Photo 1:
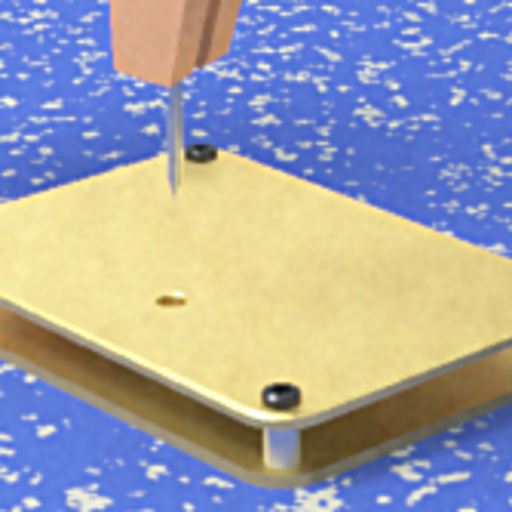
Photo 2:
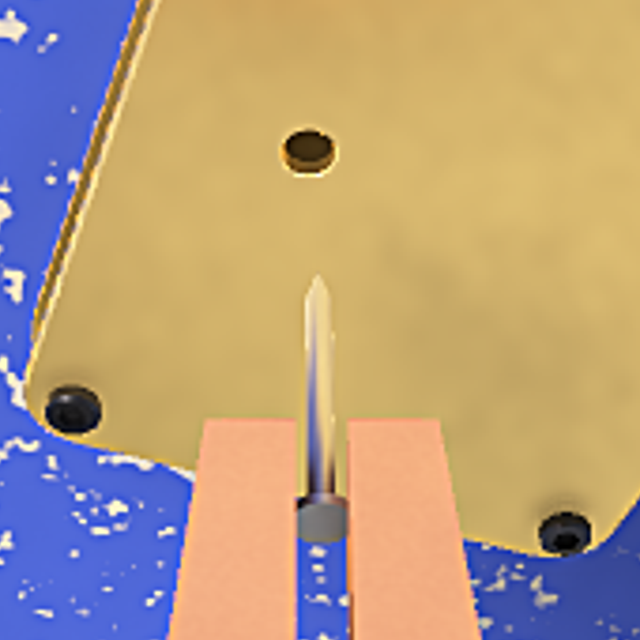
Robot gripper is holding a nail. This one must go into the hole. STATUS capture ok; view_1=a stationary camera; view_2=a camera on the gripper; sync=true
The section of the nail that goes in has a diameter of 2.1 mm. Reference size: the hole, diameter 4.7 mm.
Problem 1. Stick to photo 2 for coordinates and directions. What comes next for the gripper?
It's lined up and straight, so slide it straight in.
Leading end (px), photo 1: (174, 199)
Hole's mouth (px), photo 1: (171, 300)
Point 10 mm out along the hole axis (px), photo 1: (170, 237)
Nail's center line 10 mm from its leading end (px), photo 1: (175, 134)
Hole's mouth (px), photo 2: (308, 154)
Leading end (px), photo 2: (318, 274)
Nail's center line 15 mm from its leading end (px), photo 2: (320, 407)
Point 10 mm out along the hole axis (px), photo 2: (309, 226)
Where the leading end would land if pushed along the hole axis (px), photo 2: (316, 158)
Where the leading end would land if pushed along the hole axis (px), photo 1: (176, 299)
